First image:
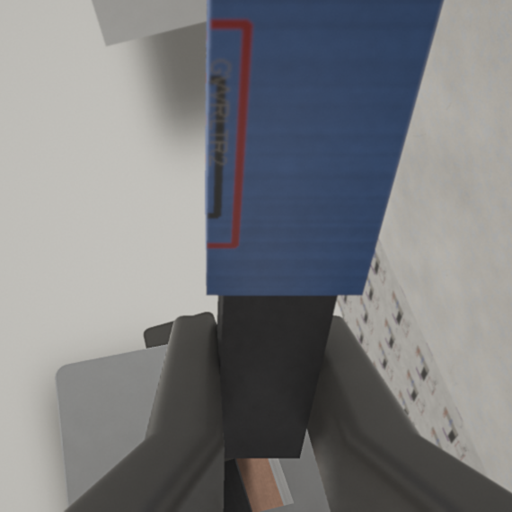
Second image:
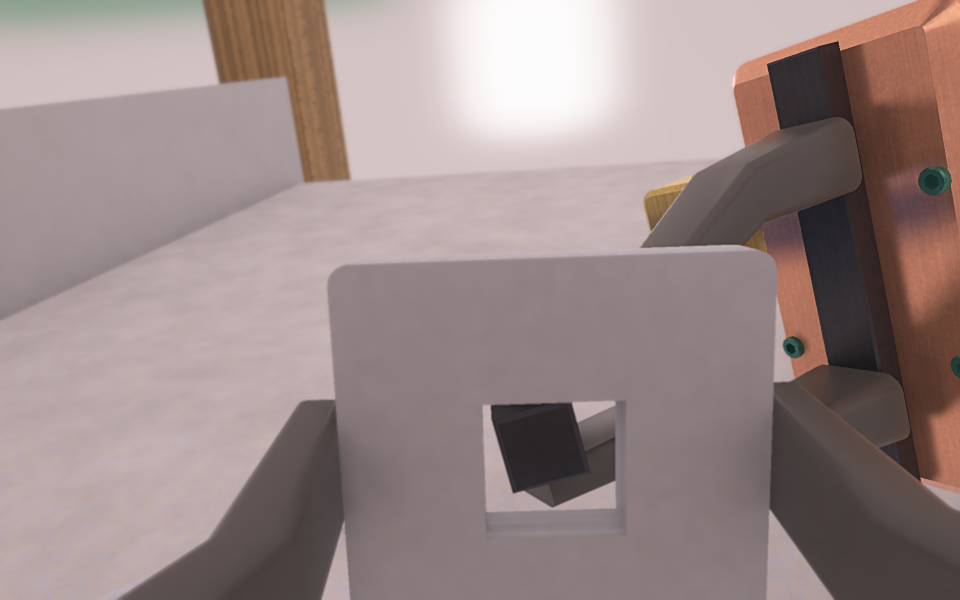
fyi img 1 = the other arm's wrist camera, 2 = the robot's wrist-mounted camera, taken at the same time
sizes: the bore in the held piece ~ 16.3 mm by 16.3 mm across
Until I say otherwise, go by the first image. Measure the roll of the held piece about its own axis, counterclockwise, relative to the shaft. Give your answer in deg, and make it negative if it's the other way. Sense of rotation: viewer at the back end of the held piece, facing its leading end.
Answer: -14

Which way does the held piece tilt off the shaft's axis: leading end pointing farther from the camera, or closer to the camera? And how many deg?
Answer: Closer, 1°

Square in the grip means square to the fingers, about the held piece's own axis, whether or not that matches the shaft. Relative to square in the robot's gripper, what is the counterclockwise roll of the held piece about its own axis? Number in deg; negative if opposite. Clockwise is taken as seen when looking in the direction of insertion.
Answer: 0

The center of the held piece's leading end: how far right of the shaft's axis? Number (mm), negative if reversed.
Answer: -3.7

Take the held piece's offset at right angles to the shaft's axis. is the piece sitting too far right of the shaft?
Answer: no

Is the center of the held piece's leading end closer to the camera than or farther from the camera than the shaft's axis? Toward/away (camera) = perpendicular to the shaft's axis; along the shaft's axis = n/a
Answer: Closer

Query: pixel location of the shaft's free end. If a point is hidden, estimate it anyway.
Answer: [255, 423]

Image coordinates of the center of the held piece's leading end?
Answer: [226, 464]

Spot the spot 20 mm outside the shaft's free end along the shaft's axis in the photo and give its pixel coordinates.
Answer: [247, 485]

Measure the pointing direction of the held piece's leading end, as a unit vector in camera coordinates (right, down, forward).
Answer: [0.00, -0.71, -0.71]

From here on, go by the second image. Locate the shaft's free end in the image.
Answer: [541, 448]

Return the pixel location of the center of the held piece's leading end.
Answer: [549, 448]

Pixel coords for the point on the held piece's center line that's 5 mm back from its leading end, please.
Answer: [553, 464]

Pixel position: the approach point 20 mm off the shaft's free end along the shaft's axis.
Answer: [557, 515]

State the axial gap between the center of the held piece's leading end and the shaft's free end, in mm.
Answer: 10.4 mm

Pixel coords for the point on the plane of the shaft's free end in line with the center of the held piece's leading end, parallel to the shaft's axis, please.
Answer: [542, 420]

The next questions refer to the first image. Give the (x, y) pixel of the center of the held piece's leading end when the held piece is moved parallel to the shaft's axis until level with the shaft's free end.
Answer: [228, 430]
